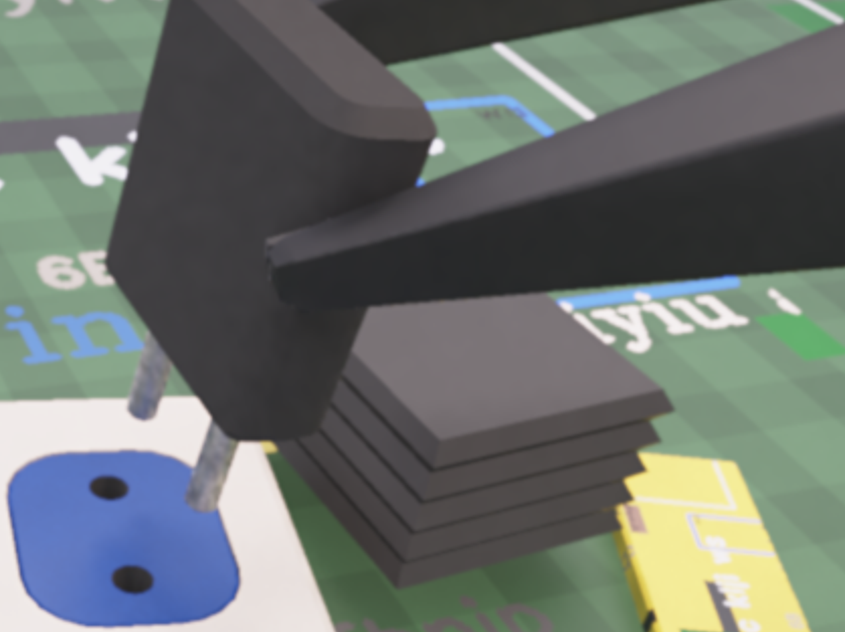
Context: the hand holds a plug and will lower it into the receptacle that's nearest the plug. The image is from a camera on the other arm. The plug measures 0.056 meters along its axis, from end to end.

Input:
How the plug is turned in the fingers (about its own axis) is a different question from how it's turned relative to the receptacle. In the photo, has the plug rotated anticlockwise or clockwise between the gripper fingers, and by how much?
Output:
It has rotated 13° anticlockwise between the fingers.
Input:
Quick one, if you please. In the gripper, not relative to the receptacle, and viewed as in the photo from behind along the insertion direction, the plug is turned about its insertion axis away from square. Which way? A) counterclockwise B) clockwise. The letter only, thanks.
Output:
A
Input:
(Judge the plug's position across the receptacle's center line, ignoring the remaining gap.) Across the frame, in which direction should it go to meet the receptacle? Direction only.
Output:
left
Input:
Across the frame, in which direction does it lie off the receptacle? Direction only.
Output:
right
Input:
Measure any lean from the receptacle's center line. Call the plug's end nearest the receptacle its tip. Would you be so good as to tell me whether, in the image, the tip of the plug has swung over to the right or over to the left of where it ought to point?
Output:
It has swung 8° over to the left.
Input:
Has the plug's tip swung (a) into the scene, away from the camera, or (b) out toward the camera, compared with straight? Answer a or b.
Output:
b
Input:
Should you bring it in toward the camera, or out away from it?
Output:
In toward the camera
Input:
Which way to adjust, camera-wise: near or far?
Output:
Near.
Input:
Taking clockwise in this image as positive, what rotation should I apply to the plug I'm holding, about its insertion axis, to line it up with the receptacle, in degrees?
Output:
+13°
